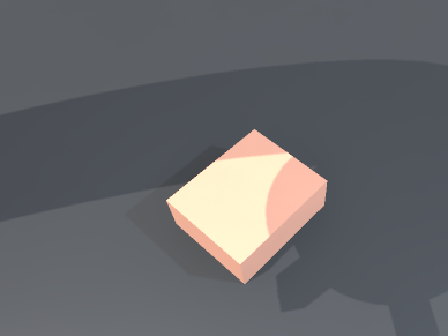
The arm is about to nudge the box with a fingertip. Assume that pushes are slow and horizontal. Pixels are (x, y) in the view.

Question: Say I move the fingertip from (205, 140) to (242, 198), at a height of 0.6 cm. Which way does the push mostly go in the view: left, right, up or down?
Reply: down

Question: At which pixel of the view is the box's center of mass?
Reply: (249, 202)

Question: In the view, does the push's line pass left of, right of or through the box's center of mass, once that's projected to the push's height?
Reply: Through it

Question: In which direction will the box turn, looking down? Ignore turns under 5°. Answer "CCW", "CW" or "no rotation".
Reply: no rotation
